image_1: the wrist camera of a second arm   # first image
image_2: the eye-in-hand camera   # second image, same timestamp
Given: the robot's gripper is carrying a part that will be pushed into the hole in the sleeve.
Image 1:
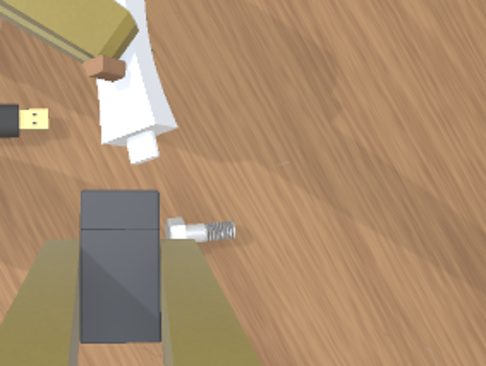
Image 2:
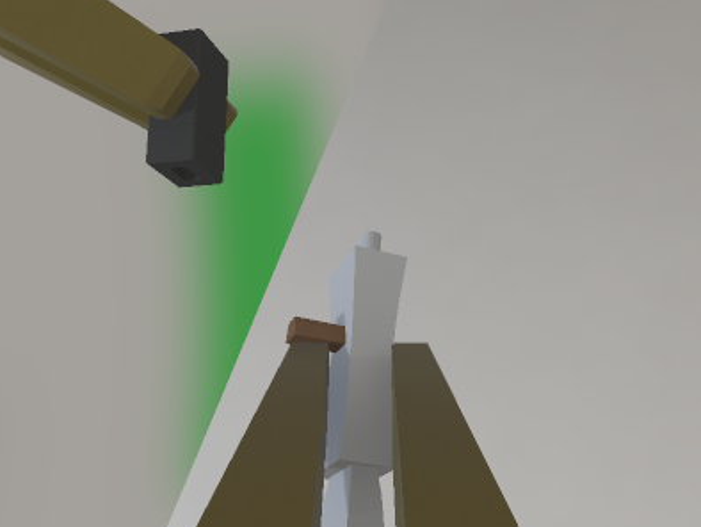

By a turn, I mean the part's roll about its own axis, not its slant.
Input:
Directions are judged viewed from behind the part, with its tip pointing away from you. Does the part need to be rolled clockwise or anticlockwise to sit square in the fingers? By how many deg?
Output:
anticlockwise, 20°
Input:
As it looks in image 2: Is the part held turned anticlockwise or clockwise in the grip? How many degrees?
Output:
clockwise, 20°
